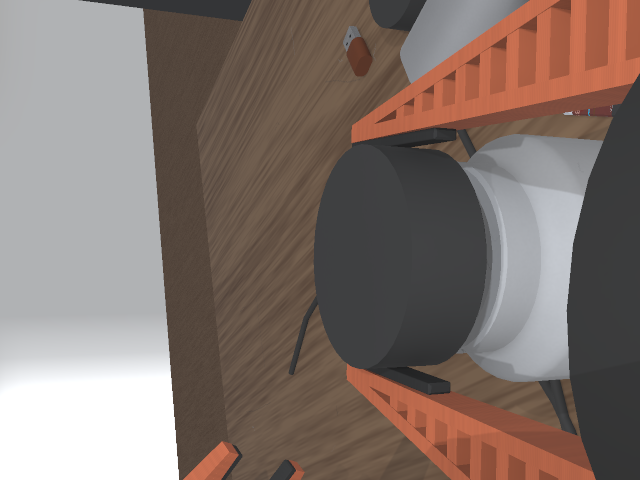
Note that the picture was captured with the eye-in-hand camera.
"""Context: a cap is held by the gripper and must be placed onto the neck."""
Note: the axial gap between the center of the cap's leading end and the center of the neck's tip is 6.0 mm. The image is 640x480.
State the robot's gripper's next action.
It's lined up and straight, so guide it straight on.
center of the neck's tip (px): (445, 257)
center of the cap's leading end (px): (424, 256)
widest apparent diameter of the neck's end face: 184 px
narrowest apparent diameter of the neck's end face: 100 px
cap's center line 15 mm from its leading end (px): (367, 256)
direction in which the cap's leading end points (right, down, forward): [0.92, 0.02, 0.39]
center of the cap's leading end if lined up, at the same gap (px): (423, 257)
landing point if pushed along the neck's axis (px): (445, 257)
